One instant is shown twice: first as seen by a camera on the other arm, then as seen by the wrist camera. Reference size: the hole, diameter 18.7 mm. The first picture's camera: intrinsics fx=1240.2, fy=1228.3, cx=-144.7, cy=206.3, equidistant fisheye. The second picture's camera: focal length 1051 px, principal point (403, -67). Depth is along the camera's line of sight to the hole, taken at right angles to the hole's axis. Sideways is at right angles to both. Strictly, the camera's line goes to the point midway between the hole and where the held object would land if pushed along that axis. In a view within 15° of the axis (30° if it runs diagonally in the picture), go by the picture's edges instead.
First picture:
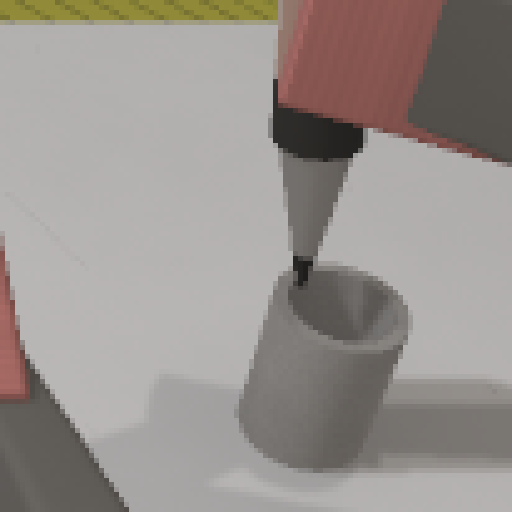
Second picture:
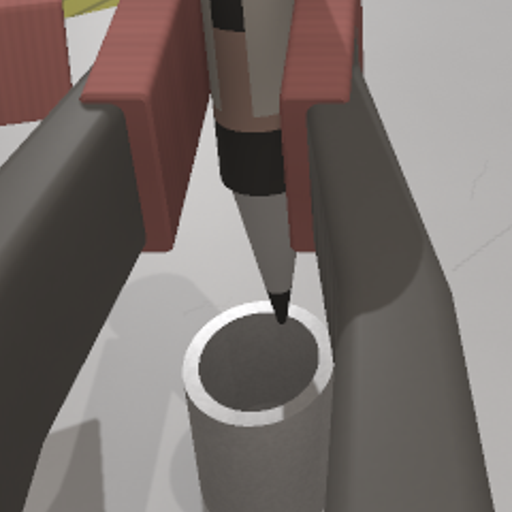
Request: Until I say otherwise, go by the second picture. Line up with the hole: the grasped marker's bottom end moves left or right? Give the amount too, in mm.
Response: left, 4 mm
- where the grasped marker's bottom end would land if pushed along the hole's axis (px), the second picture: (282, 322)
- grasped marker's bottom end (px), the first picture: (300, 285)
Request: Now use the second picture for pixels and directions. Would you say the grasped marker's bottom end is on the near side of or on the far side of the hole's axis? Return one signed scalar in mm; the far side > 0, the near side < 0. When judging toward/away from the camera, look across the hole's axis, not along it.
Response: 7
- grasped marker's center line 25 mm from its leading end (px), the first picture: (315, 155)
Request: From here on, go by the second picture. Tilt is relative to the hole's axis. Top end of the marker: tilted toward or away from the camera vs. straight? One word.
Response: away
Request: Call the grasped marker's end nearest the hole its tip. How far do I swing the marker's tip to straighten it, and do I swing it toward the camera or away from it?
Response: 9°, away from the camera
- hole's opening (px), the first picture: (343, 305)
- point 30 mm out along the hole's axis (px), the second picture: (243, 213)
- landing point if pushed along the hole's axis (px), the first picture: (300, 286)
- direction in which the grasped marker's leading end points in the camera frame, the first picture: [0.11, 0.83, 0.55]
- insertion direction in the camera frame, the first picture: [-0.04, 0.83, 0.56]
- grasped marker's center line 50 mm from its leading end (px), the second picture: (256, 40)
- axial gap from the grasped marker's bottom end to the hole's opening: 0 mm
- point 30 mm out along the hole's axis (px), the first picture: (393, 148)
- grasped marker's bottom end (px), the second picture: (282, 321)
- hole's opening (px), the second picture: (259, 359)
